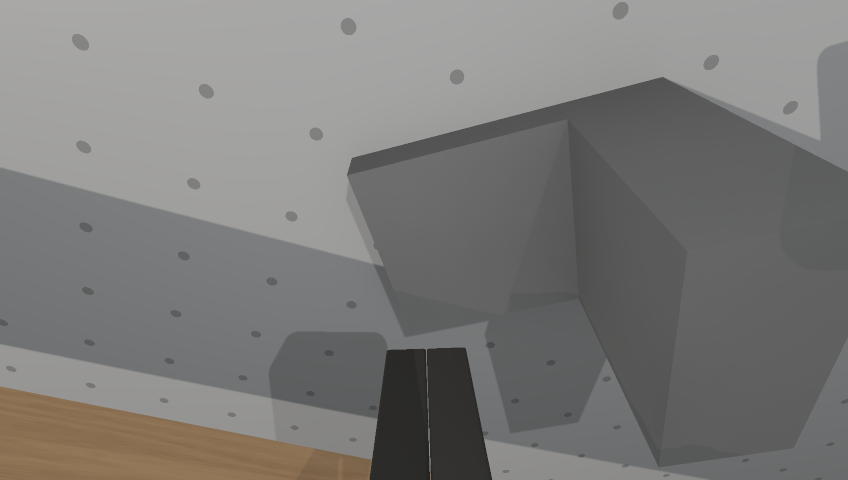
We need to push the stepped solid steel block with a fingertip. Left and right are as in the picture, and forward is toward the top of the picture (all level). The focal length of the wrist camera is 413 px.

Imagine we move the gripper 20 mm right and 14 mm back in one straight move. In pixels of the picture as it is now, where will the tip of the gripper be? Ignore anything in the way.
(504, 407)

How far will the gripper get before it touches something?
All the way
